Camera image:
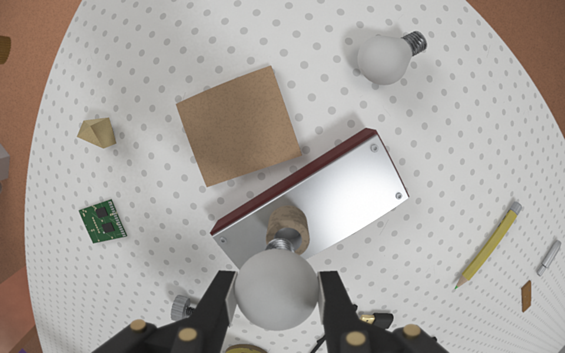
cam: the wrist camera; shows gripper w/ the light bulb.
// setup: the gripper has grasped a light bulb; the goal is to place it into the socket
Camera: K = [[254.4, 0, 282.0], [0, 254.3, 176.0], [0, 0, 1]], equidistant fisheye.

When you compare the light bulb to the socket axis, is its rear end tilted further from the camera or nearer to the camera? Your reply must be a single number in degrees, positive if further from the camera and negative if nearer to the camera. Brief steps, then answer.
If it were straight, the light bulb would be seen about 31° from end-on
It's seen about 27° from end-on
Its rear end leans 31 - 27 = 4° nearer to the camera, so its leading end points further from the camera
Answer: -4

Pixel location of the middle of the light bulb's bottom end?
(280, 250)

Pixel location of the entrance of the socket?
(287, 240)

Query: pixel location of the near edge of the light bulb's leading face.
(280, 237)

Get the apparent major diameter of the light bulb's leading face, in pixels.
28 px

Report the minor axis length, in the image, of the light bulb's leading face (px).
25 px

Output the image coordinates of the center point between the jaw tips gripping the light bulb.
(277, 283)

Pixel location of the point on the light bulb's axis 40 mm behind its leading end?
(275, 304)

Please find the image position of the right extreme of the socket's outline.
(301, 240)

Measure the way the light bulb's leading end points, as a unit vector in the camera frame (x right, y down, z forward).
[0.03, -0.18, 0.98]

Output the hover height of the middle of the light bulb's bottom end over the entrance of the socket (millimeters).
10.4 mm

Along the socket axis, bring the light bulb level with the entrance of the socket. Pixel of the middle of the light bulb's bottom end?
(280, 240)
